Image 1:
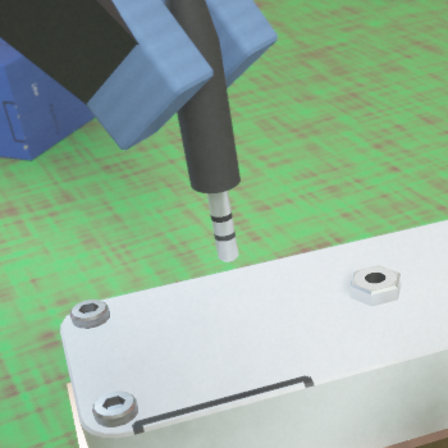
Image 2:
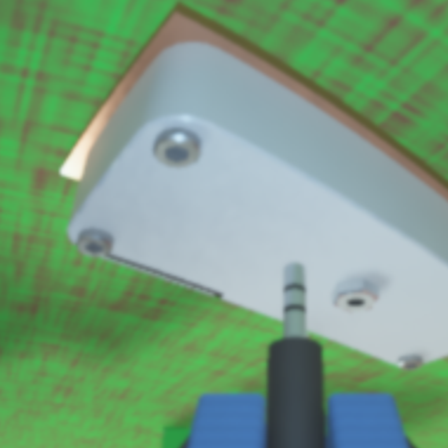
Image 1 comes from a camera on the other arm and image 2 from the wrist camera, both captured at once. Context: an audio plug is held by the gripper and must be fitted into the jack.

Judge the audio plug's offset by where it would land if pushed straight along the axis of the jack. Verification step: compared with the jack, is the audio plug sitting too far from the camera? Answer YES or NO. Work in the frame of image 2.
NO
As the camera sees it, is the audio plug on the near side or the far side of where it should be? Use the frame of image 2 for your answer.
the near side
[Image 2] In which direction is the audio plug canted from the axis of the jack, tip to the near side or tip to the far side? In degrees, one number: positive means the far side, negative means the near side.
1
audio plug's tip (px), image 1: (228, 258)
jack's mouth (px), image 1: (375, 278)
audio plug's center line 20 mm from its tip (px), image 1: (209, 146)
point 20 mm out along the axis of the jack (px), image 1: (370, 171)
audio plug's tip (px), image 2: (294, 266)
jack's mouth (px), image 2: (355, 302)
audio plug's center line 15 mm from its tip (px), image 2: (295, 354)
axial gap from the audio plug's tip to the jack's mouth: 5.4 mm
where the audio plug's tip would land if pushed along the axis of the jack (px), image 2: (294, 237)
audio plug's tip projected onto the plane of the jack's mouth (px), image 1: (233, 285)
